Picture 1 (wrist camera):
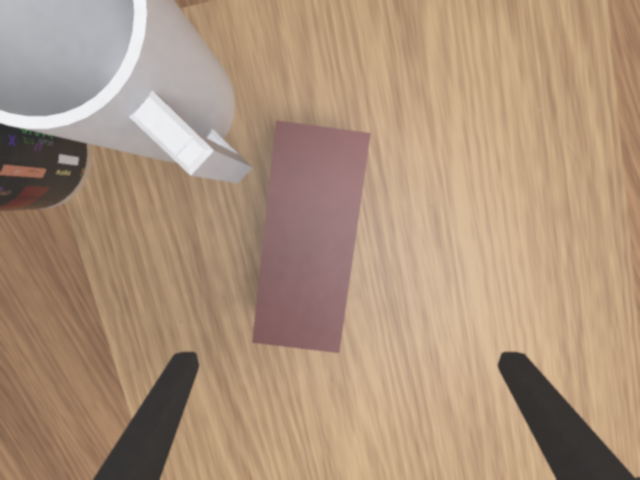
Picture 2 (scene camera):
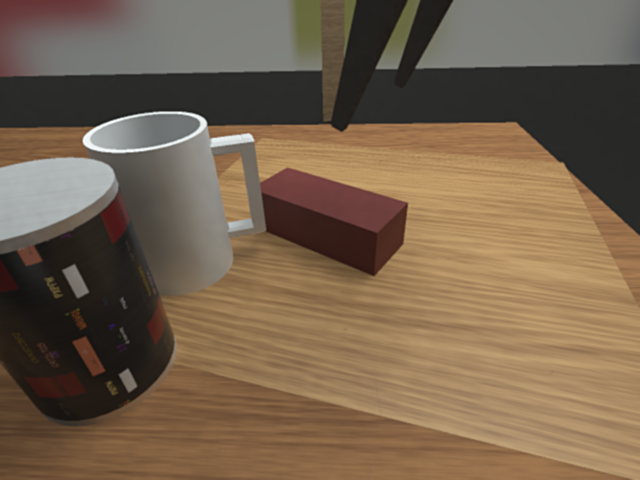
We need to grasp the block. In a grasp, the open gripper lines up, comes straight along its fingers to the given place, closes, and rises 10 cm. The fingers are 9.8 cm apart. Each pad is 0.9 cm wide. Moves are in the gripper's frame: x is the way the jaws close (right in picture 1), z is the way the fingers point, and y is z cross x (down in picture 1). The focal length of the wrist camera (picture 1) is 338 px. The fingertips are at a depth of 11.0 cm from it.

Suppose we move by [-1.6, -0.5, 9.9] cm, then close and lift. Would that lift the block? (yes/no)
yes
